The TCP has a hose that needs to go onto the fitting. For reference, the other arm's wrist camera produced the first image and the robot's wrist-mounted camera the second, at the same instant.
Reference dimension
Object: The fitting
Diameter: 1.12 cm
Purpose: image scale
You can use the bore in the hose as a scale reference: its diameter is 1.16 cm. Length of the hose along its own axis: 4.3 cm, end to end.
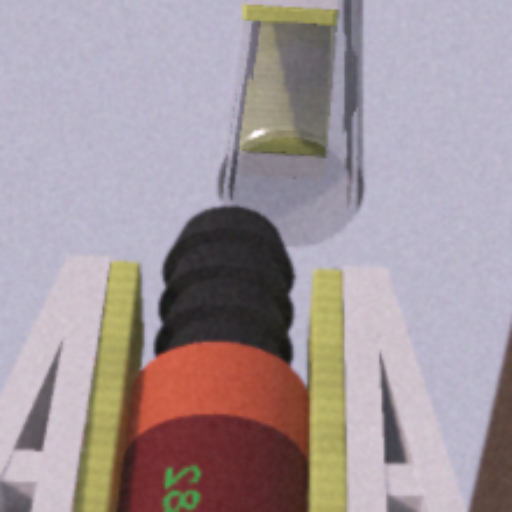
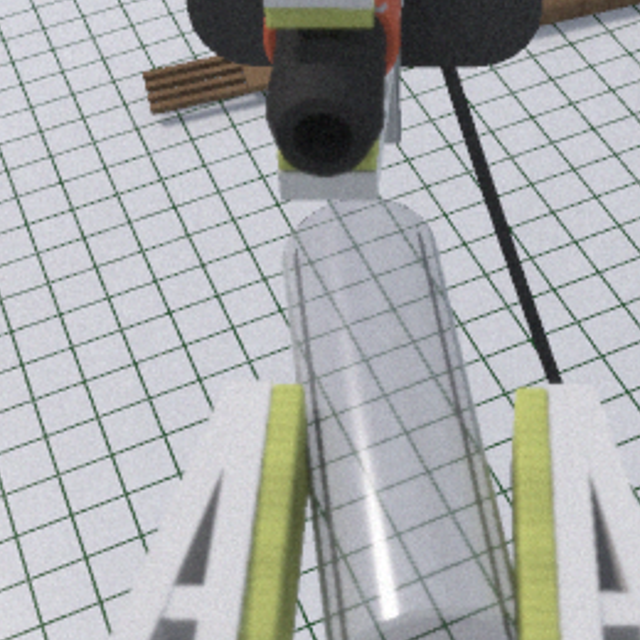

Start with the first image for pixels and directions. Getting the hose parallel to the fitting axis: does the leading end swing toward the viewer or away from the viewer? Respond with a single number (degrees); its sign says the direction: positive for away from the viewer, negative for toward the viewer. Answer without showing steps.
8.3
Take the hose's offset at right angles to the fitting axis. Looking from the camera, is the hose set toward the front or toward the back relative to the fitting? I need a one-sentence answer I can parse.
It is set toward the back.
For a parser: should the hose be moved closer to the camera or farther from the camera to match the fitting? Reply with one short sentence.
It should be moved closer to the camera.
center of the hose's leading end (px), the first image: (290, 189)
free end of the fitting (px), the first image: (230, 242)
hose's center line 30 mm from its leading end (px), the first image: (301, 37)
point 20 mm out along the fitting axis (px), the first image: (240, 96)
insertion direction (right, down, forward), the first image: [-0.02, 0.69, -0.72]
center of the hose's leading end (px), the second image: (359, 256)
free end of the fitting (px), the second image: (323, 138)
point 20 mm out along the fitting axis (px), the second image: (310, 278)
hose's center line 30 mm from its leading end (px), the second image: (405, 519)
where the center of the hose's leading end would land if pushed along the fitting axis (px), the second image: (363, 183)
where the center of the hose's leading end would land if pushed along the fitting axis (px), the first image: (288, 273)
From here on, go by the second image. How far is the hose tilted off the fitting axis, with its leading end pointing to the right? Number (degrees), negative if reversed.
-8.5
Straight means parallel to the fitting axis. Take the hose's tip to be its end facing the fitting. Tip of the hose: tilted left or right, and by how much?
Left by 8.5°
